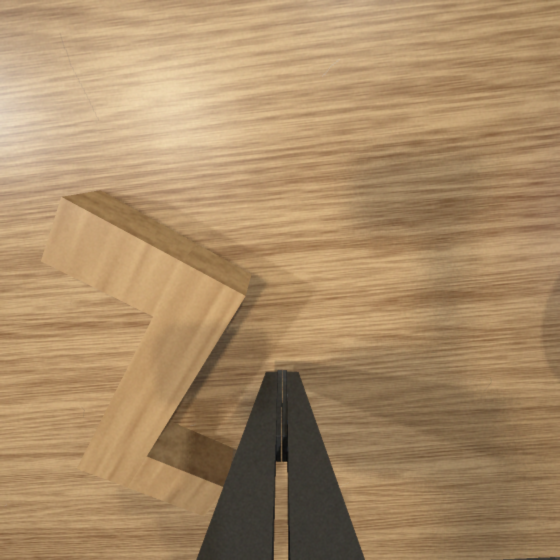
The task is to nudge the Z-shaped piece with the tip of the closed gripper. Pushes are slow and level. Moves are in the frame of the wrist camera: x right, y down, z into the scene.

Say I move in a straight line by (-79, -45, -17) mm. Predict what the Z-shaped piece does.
It slides, and turns counterclockwise by about 45° (seen from above).

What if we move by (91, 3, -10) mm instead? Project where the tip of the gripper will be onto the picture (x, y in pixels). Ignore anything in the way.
(505, 395)

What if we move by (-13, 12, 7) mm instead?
(254, 401)
